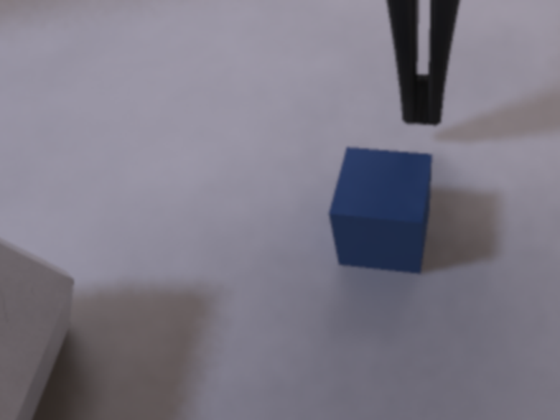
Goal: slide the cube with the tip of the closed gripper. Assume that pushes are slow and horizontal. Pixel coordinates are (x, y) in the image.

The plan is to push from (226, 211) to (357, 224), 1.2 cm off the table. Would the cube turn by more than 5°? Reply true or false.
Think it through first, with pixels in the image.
In the image, it goes mostly right.
The center of mass is at (384, 211).
The push's line passes below the center of mass.
Pushing right, below the center of mass, turns it counterclockwise.
Answer: true
